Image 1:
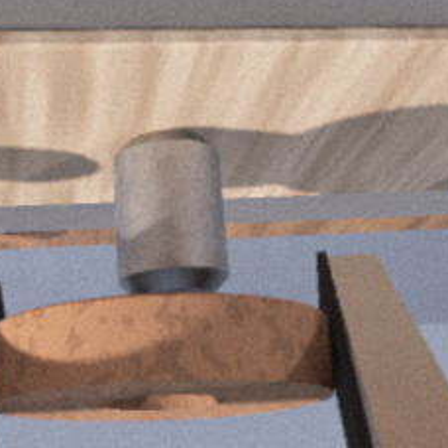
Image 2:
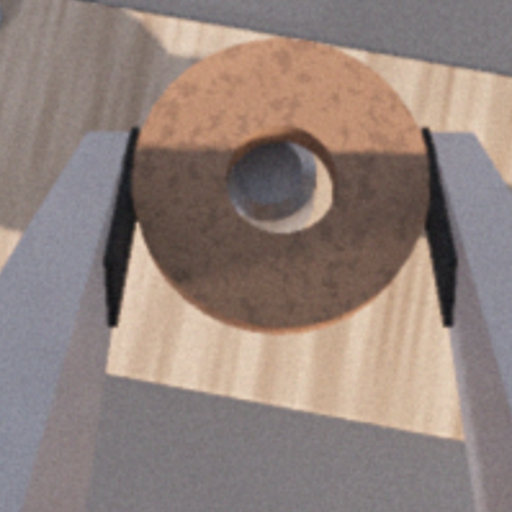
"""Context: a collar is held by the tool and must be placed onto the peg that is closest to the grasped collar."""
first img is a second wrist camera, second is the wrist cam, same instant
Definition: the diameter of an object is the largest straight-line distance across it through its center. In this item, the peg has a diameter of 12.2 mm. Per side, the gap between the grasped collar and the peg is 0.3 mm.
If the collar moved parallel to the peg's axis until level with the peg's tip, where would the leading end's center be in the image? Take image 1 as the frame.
(159, 291)
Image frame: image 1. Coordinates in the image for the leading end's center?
(161, 326)
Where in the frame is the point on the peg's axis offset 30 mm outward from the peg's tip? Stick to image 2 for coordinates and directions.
(265, 100)
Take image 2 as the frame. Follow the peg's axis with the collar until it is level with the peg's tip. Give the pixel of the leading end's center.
(279, 199)
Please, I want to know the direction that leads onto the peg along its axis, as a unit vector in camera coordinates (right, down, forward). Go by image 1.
[-0.08, -0.88, 0.47]
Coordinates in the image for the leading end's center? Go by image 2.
(279, 192)
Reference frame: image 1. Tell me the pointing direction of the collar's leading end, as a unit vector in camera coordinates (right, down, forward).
[-0.04, -0.88, 0.47]
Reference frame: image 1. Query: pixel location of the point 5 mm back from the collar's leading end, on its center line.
(162, 378)
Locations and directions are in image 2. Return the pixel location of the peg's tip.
(267, 170)
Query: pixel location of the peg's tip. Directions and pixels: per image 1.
(174, 297)
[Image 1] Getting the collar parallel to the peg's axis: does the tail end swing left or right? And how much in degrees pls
Right, 2°
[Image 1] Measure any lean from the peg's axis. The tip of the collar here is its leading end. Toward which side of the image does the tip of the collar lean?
Right
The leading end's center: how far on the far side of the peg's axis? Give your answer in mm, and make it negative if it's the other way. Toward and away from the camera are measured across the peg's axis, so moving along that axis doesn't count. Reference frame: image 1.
-3.6
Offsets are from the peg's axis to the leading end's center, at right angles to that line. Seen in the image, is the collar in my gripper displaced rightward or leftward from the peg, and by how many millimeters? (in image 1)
Leftward, 1.6 mm
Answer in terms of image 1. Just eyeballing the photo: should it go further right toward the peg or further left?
It should go further right.
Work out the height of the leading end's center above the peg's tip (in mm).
3.6 mm
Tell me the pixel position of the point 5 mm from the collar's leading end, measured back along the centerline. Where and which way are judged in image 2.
(280, 183)
